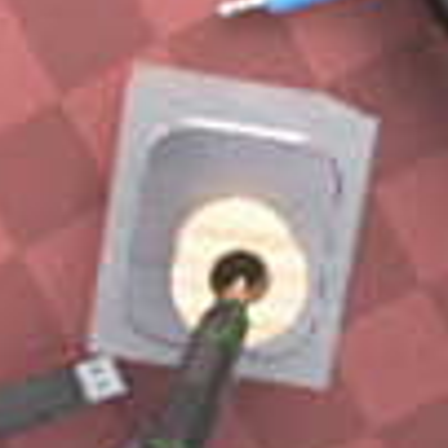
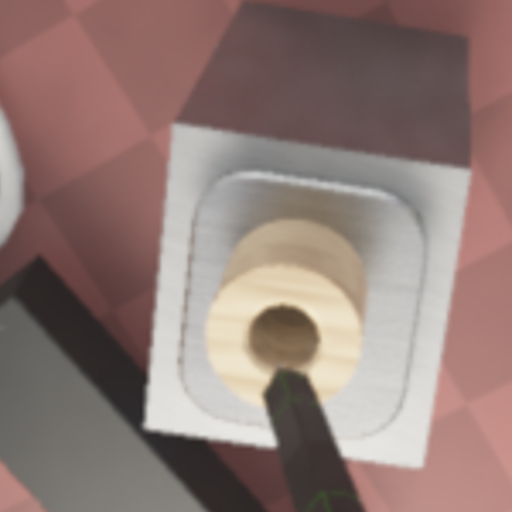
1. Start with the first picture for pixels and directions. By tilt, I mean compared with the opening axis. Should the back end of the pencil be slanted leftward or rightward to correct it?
It should be slanted rightward.
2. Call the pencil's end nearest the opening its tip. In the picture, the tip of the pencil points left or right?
right
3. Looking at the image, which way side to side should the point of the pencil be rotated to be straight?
Left
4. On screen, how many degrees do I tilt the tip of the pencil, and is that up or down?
9°, down
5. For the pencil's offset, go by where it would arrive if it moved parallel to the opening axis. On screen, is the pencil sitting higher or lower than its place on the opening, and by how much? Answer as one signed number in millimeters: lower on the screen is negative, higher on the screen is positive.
+1.5 mm
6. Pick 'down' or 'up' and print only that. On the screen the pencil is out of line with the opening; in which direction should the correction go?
down
